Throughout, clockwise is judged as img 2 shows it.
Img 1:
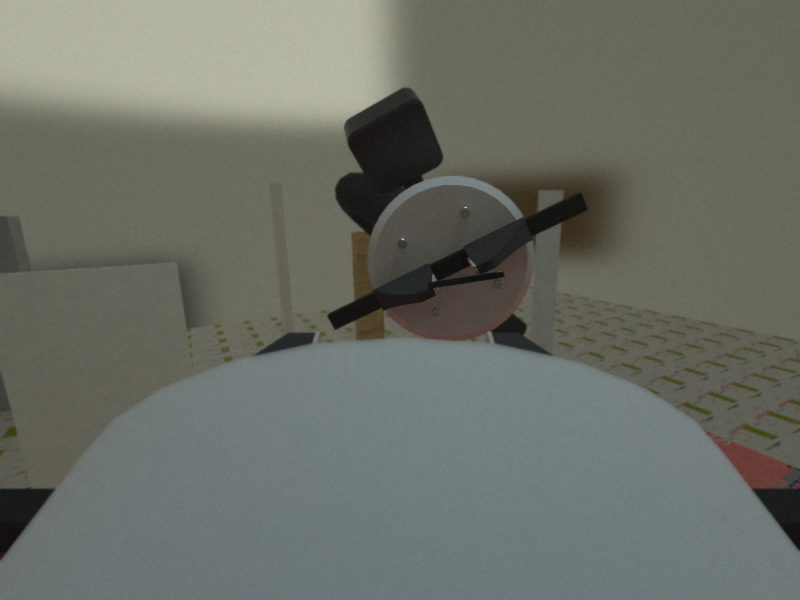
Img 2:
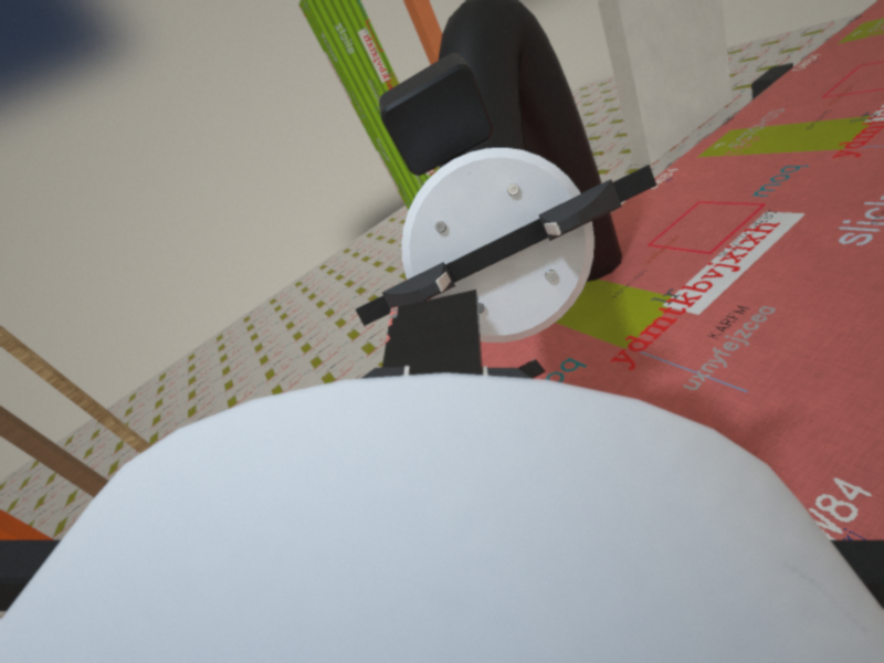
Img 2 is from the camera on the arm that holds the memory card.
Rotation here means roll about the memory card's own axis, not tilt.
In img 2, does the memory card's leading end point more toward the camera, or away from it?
away
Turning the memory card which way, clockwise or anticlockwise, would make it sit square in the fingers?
clockwise
